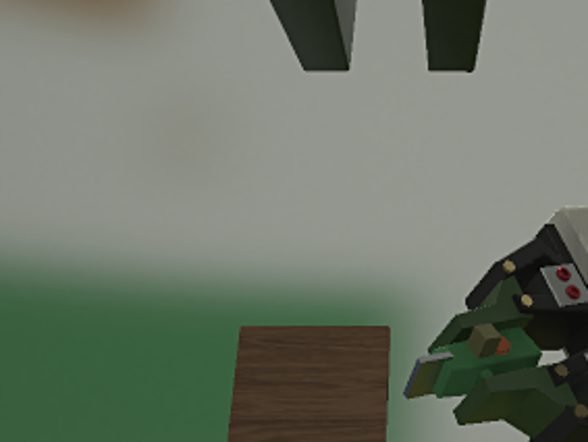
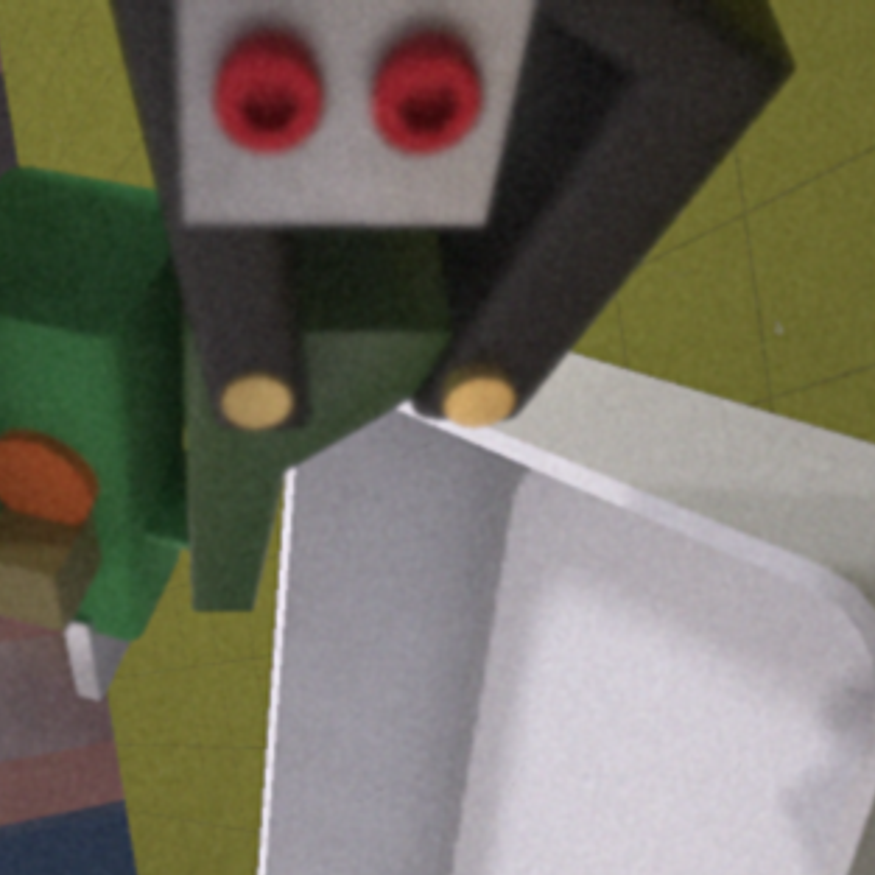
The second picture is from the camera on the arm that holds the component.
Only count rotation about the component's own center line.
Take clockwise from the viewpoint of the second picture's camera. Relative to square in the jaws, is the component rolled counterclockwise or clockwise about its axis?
Clockwise
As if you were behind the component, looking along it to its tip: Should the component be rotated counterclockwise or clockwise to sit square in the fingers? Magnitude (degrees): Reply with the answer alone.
19° counterclockwise
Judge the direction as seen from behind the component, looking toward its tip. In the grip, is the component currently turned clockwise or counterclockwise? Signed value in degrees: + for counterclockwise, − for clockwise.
-19
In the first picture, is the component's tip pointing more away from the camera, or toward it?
Toward
